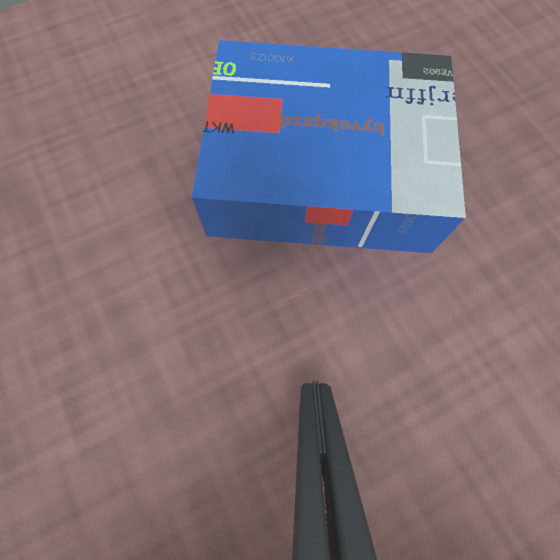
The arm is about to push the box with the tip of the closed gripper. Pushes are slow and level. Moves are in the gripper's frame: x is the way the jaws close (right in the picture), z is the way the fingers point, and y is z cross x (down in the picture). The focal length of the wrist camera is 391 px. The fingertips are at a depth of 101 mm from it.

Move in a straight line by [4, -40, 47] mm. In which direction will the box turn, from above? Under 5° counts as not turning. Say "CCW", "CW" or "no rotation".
no rotation

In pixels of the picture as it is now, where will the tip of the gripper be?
[325, 184]

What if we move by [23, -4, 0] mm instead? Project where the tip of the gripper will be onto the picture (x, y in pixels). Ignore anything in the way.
[408, 382]

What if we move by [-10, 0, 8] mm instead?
[274, 371]
